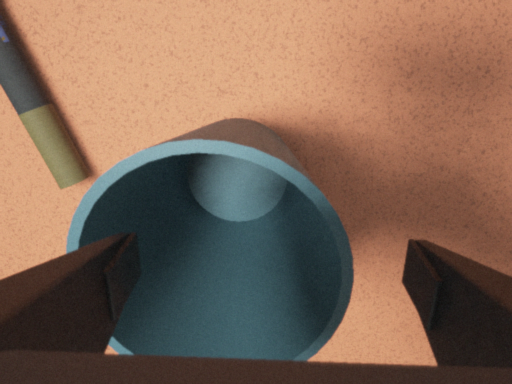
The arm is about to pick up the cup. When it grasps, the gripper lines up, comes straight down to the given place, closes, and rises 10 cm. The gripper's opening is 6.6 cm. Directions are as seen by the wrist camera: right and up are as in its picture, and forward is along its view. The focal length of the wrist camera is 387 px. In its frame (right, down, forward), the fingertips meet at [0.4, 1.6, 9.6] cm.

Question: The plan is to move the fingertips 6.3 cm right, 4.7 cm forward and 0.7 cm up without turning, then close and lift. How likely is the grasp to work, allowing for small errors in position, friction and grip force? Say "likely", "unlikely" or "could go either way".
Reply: unlikely

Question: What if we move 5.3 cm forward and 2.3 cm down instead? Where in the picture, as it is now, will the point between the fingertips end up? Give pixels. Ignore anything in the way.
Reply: [265, 292]

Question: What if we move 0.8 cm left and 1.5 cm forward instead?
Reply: [241, 248]

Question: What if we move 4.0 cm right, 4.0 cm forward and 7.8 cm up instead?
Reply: [380, 17]

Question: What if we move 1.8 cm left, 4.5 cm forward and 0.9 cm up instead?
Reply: [216, 211]

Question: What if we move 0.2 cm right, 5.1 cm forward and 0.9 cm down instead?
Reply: [270, 258]

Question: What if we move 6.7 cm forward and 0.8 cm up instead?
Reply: [264, 211]

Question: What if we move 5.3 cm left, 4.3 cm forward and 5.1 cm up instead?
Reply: [119, 95]
